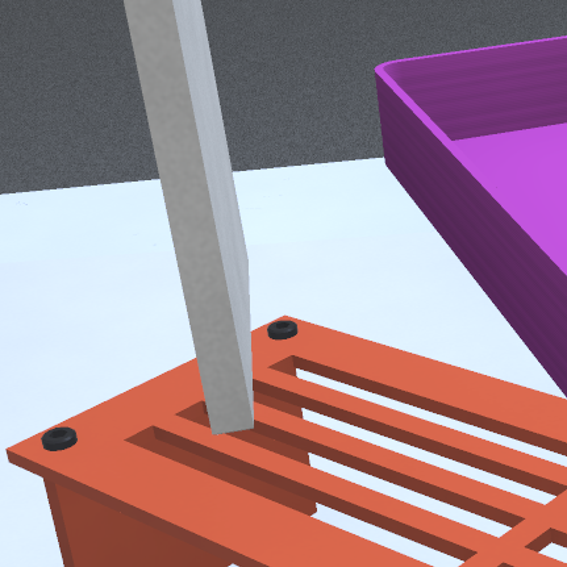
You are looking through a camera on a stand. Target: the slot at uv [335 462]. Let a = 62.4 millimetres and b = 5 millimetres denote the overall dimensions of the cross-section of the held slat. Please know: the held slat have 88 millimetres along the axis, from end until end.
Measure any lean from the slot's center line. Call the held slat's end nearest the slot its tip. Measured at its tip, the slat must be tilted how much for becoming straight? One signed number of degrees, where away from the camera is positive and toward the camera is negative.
+2°

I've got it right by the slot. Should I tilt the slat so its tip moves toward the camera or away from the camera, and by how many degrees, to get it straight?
Tip away from the camera, 2°

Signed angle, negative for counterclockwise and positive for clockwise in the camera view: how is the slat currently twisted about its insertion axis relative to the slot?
41°

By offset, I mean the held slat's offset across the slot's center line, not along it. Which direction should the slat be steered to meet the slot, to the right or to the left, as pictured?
It should be steered to the right.

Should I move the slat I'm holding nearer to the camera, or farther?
I should move it nearer.
